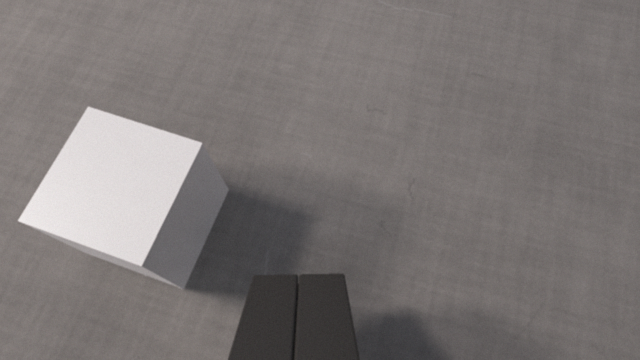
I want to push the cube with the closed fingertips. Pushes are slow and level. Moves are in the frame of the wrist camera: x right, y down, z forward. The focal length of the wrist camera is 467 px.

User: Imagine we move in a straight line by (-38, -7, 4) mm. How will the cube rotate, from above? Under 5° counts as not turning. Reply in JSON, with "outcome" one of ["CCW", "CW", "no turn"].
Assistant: {"outcome": "CW"}

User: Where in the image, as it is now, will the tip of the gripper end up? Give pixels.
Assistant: (125, 267)

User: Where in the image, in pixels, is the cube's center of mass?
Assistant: (138, 203)

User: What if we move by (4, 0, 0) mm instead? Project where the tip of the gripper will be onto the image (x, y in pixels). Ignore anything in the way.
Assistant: (319, 305)

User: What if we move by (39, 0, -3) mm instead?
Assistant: (494, 309)
